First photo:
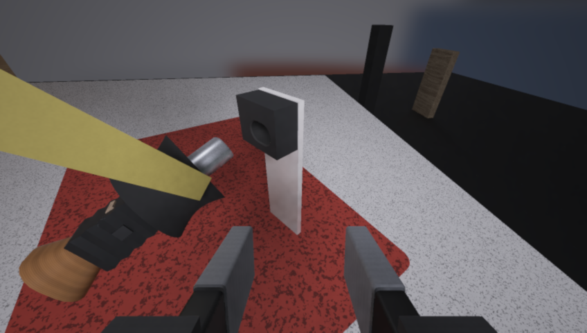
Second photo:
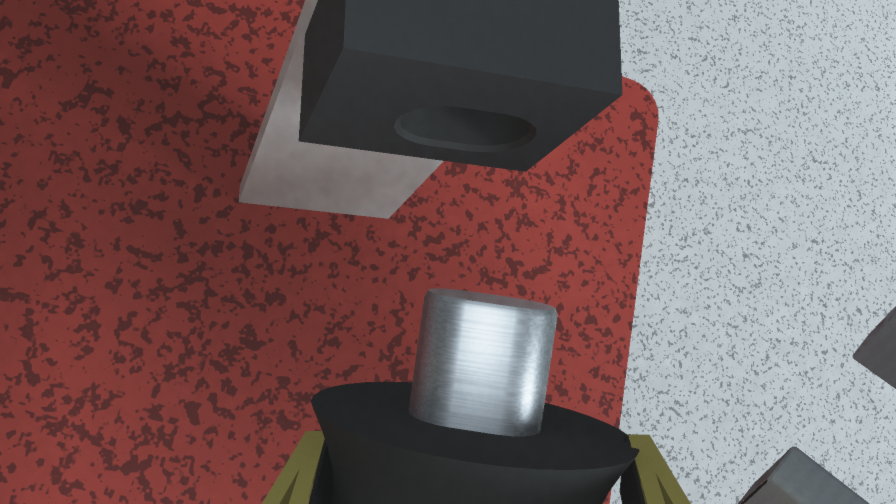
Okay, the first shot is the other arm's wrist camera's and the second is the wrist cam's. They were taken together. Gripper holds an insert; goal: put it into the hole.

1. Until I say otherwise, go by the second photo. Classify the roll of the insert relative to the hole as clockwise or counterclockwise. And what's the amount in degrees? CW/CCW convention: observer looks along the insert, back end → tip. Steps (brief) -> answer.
Across its tip, its midline runs from [429, 289] to [554, 307]
Matched to the hole, that would run from [431, 292] to [548, 304]
So it's rolled about 21° counterclockwise
Final answer: counterclockwise, 21°
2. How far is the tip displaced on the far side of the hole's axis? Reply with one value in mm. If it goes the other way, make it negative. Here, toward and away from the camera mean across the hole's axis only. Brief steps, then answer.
The second photo: tip at [491, 298], hole at [465, 130]
The first photo: tip at [224, 146], hole at [259, 133]
Let g be the gap along the axis, d the offset away from the second photo's camera, and s the offset to the right in the second photo
s ≈ 4.8 mm
In the second photo it looks 29.2 mm out along the axis: 0.92 g + 0.39 d - 0.01 s = 29.2
In the first photo it looks -0.5 mm across the axis (down is positive): 0.98 d + 0.18 s = -0.5
Solving: g = 32.4 mm, d = -1.4 mm
Final answer: -1.4
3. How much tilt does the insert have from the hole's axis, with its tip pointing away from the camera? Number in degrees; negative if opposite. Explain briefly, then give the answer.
If it were straight, the insert would be seen about 78° from end-on
It's seen about 96° from end-on
Its back end leans 96 - 78 = 18° away from the camera, so its tip points toward the camera
Final answer: -18
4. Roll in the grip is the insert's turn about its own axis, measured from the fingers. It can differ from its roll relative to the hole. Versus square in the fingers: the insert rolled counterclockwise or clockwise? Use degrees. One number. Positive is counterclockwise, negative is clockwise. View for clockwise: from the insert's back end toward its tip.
1
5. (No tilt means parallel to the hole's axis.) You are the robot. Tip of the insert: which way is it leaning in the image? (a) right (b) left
a
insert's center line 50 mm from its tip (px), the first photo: [156, 198]
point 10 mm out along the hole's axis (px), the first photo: [249, 137]
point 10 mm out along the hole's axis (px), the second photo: [465, 181]
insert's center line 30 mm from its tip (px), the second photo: [467, 465]
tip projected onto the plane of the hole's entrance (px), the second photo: [491, 127]
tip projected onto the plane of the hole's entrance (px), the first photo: [262, 131]
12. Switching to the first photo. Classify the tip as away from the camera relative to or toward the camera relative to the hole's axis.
toward
